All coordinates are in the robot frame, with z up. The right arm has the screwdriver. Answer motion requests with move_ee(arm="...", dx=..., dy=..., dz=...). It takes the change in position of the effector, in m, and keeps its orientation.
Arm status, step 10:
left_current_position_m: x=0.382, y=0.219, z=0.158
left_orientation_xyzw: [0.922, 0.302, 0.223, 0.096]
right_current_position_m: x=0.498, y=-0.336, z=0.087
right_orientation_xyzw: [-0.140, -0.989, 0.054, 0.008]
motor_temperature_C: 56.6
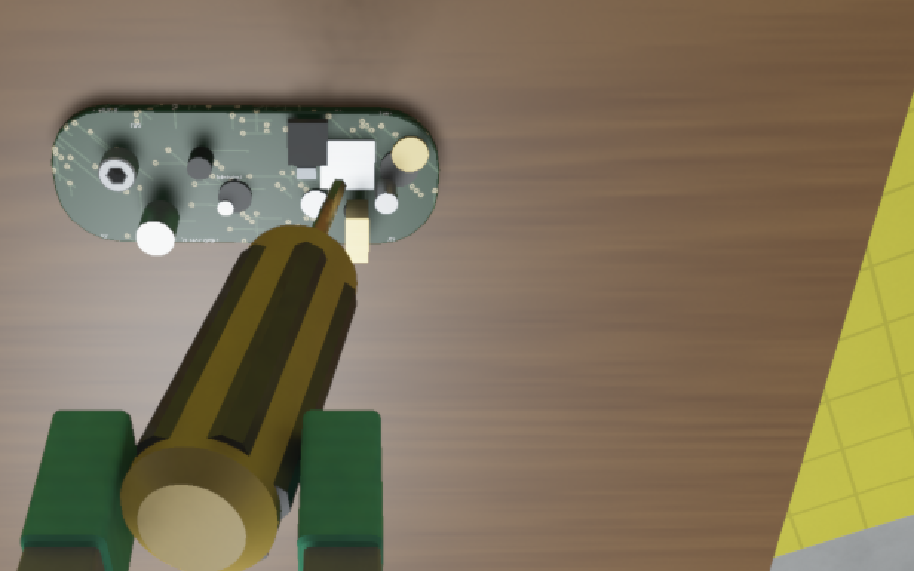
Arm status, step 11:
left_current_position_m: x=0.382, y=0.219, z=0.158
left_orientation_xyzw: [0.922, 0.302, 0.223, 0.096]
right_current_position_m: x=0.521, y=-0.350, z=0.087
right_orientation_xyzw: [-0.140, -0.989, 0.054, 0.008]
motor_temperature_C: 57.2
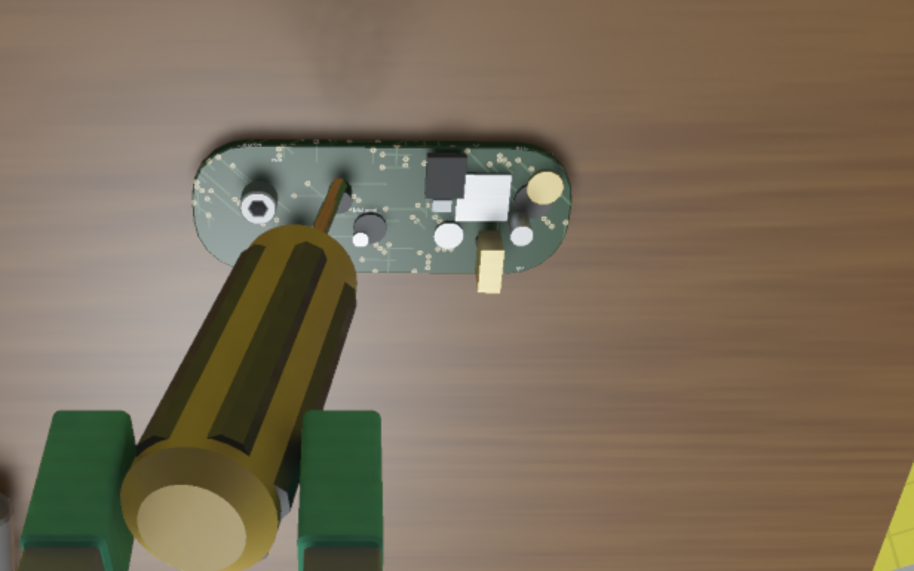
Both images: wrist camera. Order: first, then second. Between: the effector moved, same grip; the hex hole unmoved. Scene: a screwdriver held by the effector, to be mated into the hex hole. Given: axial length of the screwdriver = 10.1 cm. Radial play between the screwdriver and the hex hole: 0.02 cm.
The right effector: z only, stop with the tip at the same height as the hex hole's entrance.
move_ee(arm="right", dx=0.000, dy=0.000, dz=-0.007)
